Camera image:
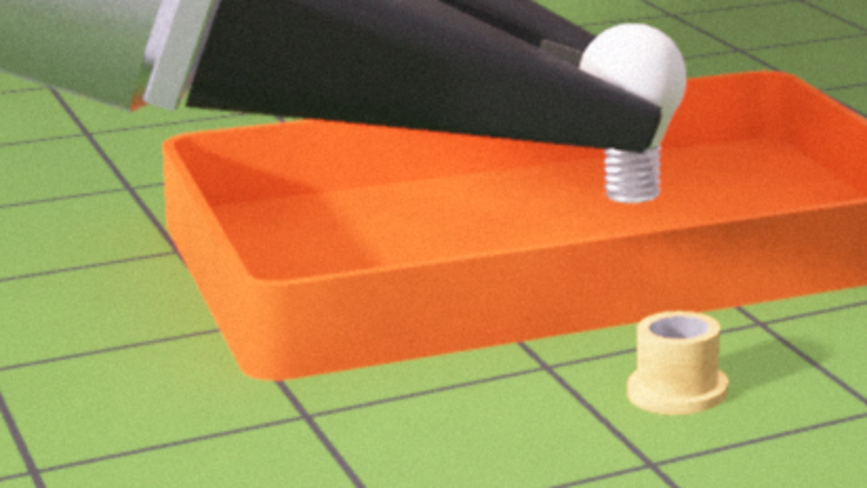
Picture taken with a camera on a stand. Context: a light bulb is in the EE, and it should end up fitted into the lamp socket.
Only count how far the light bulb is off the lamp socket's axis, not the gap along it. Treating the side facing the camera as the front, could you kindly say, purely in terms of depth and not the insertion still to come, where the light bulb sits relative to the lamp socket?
In front of it
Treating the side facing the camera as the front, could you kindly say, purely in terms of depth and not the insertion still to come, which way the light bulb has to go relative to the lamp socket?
Toward the back
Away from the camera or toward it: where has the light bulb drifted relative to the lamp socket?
Toward it
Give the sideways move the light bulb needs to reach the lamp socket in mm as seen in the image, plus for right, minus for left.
+10.2 mm
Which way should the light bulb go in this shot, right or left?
It should go right.
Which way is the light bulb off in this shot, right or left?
It's off to the left.
